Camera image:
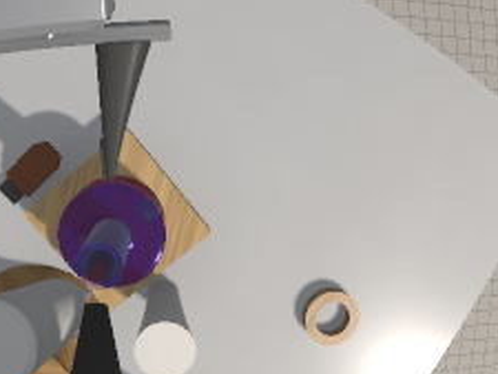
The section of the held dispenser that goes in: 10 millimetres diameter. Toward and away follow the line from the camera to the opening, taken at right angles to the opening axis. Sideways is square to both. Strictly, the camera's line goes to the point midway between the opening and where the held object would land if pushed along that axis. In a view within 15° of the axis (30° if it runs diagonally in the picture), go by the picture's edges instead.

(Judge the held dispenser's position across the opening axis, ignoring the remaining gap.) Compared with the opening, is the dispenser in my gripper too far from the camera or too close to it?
It's too far from the camera.

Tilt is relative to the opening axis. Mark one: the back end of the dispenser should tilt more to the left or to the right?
right

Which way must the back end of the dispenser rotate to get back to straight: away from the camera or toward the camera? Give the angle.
Away from the camera, 10°

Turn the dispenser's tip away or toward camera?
toward

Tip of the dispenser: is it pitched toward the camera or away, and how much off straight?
Away, 10°
